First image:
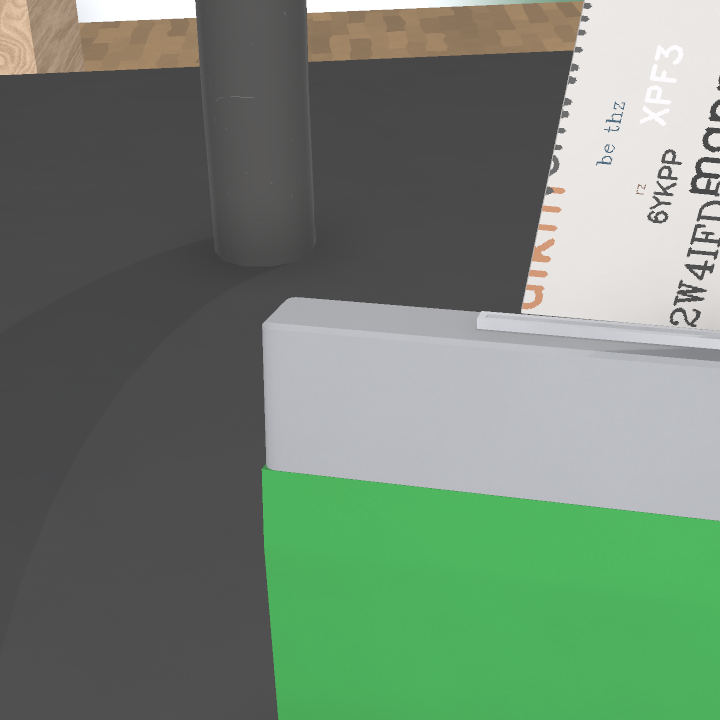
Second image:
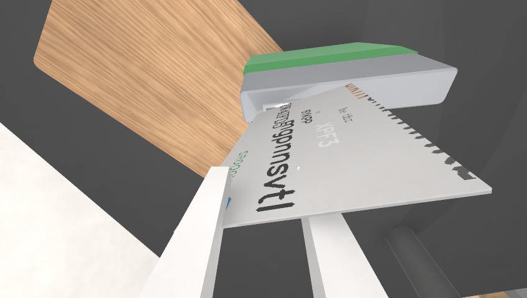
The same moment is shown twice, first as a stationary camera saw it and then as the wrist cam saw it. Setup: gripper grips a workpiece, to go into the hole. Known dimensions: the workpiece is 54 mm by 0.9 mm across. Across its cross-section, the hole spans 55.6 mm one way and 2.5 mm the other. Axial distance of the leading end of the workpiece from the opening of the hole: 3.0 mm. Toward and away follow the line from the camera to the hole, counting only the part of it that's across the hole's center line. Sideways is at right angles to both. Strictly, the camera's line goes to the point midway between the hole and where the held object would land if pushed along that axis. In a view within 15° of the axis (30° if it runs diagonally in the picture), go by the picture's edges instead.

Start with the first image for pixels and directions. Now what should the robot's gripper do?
Tilt the workpiece's rear end 8.8 degrees left and 12.0 degrees to the far side, pivoting on its tip. Roll it 15.7 degrees clockwise, as seen from its rear end. Move the workpiece 7 mm left and 6 mm to the far side. Then push it straight in.
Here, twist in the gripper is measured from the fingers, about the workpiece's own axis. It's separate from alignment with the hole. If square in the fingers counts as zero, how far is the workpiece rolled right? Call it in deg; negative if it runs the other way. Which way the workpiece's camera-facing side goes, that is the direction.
21.5
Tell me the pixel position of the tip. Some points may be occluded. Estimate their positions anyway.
[643, 323]
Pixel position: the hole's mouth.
[609, 325]
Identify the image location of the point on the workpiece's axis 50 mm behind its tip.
[699, 112]
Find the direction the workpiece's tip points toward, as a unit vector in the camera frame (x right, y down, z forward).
[-0.11, 0.82, 0.56]
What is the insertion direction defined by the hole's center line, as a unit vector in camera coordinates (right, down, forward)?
[0.00, 0.93, 0.36]
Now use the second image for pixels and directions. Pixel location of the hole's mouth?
[312, 105]
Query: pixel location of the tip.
[300, 100]
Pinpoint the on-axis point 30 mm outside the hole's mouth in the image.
[326, 133]
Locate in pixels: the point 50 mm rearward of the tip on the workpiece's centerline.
[298, 135]
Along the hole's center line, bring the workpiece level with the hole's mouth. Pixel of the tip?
[299, 98]
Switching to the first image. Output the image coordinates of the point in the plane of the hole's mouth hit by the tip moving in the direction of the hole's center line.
[642, 336]
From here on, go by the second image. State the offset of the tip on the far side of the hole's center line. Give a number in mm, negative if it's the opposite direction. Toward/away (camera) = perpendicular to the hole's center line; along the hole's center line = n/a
-8
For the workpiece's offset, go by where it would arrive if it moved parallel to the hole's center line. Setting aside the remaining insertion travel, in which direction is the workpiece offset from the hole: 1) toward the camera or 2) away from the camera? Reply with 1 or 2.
1
